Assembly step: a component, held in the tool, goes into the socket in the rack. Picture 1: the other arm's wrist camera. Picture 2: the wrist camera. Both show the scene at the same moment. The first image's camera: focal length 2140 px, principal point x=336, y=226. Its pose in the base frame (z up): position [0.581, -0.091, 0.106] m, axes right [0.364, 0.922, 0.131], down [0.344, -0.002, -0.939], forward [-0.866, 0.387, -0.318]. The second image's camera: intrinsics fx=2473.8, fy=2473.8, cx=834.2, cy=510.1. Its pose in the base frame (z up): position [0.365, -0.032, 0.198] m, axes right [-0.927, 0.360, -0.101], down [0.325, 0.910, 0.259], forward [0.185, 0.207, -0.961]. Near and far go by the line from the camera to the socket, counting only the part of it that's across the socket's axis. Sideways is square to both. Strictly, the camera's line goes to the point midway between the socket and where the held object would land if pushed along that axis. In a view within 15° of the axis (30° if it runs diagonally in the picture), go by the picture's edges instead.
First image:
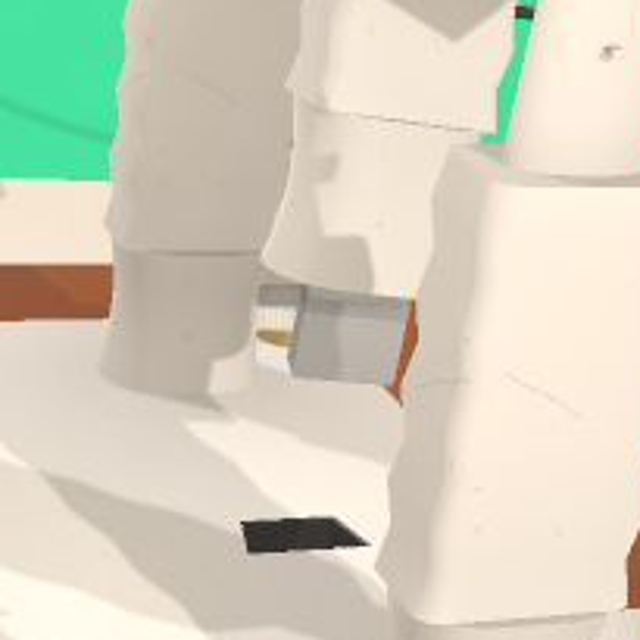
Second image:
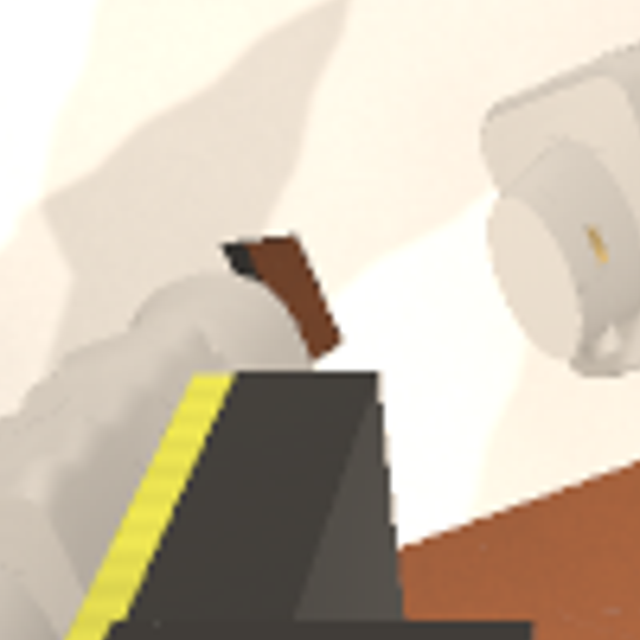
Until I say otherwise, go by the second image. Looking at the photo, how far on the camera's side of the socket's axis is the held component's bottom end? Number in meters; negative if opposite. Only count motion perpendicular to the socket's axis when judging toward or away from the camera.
0.0017
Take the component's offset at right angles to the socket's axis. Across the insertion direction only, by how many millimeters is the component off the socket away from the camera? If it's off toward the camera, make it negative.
-1.7 mm
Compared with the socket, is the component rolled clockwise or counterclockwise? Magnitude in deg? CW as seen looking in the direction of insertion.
Clockwise, 3 degrees
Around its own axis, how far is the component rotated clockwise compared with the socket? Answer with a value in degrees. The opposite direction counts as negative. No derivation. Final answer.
3
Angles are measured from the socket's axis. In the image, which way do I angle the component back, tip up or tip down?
Tip down
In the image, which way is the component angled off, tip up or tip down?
Tip up
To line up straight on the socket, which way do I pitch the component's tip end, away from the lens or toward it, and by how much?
Toward the lens, 3°
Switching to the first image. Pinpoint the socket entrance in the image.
x=299, y=534
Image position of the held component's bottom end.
x=334, y=374
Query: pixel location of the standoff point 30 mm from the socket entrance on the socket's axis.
x=345, y=201
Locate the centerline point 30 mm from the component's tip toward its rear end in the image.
x=407, y=26
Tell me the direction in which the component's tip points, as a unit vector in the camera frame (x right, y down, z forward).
[-0.20, 0.96, 0.21]
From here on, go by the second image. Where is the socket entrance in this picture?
x=286, y=301
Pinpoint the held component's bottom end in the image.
x=261, y=356
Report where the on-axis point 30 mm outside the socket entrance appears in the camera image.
x=134, y=388
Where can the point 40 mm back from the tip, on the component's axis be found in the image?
x=98, y=558
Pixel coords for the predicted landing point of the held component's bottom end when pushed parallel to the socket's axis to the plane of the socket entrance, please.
x=322, y=318
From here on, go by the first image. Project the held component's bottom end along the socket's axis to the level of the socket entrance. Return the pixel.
x=313, y=521
